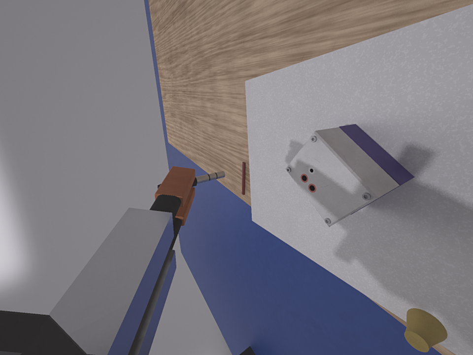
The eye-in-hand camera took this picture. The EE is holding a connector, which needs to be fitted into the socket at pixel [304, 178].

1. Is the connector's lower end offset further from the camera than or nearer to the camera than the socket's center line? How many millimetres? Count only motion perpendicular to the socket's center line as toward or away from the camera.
Further, 19 mm
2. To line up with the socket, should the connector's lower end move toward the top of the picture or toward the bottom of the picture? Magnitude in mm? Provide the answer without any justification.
Down, 26 mm
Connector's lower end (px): (224, 173)
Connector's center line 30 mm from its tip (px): (194, 180)
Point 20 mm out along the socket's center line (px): (291, 182)
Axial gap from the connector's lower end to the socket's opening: 83 mm
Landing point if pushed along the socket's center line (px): (285, 159)
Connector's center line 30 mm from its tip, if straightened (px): (194, 181)
